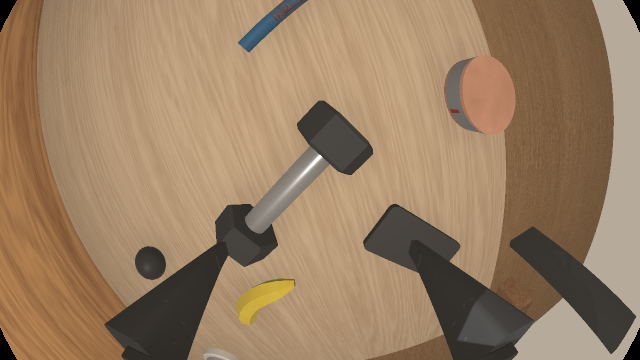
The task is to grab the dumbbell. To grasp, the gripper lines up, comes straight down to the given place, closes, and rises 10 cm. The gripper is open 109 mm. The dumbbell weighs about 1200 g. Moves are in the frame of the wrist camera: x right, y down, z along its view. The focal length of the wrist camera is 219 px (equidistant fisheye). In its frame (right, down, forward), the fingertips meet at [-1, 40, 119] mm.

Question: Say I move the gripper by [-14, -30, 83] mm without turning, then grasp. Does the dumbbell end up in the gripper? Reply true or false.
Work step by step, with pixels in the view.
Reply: Open fingertips: [247, 191] and [362, 190]
Their height above the table: 29 mm
Way in: clear.
The fingers overlap it by 12 mm from their tips.
They meet a corner or a slope.
That's too steep for friction to hold.
Answer: false

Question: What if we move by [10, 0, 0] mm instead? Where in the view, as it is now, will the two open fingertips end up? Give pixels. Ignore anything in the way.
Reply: [242, 249] and [424, 245]

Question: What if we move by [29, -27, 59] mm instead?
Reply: [288, 196] and [415, 194]

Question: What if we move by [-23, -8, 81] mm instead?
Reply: [238, 213] and [352, 213]

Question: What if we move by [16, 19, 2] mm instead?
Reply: [256, 278] and [428, 271]

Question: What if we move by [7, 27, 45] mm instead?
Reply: [260, 263] and [394, 261]

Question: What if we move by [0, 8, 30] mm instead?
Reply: [244, 246] and [393, 245]

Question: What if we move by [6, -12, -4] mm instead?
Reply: [232, 230] and [422, 227]

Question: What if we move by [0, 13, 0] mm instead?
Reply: [229, 268] and [407, 266]
